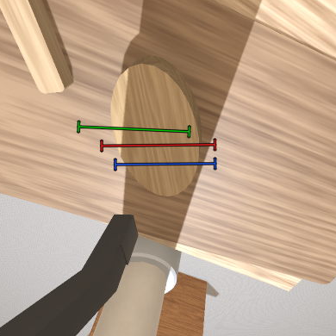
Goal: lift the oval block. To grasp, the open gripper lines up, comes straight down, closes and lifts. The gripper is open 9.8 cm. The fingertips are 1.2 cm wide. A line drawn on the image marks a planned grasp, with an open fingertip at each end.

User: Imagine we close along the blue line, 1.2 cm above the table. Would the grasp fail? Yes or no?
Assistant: No
